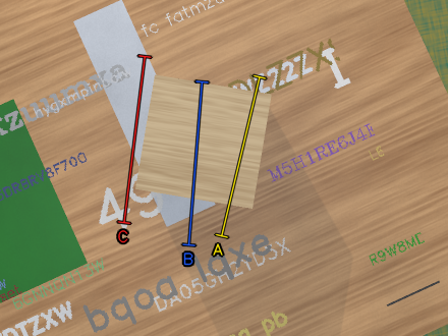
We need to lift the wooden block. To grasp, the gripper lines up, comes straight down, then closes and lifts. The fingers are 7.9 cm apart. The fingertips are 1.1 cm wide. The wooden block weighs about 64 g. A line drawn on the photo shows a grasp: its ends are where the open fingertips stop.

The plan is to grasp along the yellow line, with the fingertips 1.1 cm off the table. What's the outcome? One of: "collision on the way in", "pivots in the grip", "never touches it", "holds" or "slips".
holds
